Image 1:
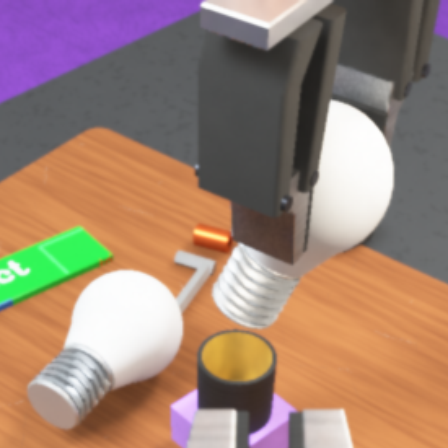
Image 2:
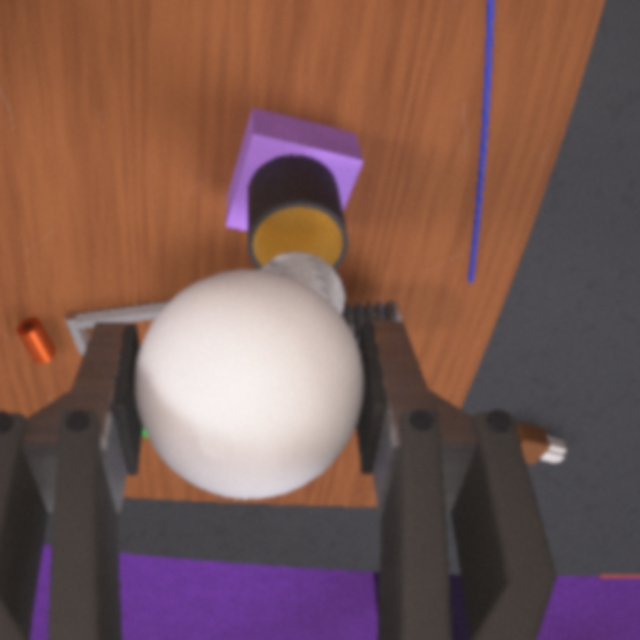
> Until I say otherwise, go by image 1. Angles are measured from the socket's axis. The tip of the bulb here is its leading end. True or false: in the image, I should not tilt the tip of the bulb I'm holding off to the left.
True
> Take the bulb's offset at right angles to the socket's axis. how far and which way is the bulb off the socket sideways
1.3 mm right
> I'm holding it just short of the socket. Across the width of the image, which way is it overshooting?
To the right.
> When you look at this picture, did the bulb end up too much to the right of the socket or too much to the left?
right
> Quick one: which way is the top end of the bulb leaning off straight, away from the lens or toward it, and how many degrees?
Away from the lens, 4°
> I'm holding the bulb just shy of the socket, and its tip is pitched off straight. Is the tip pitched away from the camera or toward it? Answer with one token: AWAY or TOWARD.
TOWARD
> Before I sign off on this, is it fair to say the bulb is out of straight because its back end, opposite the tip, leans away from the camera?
Yes
